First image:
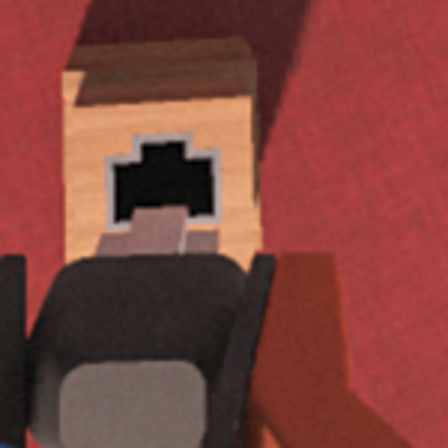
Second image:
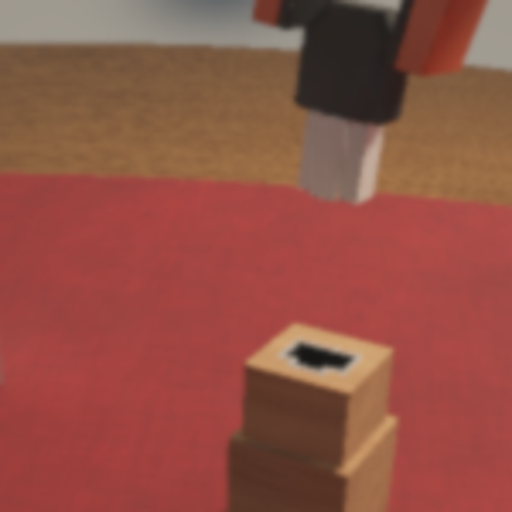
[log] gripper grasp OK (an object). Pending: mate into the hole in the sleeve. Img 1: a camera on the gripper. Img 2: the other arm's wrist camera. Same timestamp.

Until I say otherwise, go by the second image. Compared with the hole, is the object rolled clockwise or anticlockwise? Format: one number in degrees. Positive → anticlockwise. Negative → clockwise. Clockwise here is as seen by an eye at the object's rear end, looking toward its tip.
-2
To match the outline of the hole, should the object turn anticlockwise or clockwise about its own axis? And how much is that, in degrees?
2 deg anticlockwise
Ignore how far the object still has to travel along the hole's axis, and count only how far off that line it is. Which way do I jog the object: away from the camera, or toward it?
away
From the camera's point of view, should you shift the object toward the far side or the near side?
The far side
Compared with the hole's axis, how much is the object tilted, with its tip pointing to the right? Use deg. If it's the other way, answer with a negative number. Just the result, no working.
-4
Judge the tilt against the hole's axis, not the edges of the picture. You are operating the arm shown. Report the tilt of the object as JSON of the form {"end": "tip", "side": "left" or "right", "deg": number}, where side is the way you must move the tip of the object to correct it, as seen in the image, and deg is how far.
{"end": "tip", "side": "right", "deg": 4}
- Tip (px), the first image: (161, 264)
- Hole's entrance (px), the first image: (164, 189)
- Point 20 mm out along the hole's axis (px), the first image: (166, 233)
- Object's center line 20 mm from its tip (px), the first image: (146, 339)
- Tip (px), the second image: (334, 192)
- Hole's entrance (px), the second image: (320, 356)
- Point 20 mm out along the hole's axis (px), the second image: (327, 258)
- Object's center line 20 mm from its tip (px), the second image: (351, 84)
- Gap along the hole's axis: 33.0 mm
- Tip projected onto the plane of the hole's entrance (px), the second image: (322, 358)
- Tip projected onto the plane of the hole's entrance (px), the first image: (158, 186)
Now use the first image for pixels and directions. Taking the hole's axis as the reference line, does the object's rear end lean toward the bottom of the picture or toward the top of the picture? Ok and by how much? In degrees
1 deg down
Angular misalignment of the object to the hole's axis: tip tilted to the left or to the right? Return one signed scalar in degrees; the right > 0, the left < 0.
4
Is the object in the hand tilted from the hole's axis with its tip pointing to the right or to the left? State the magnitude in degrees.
4 deg right
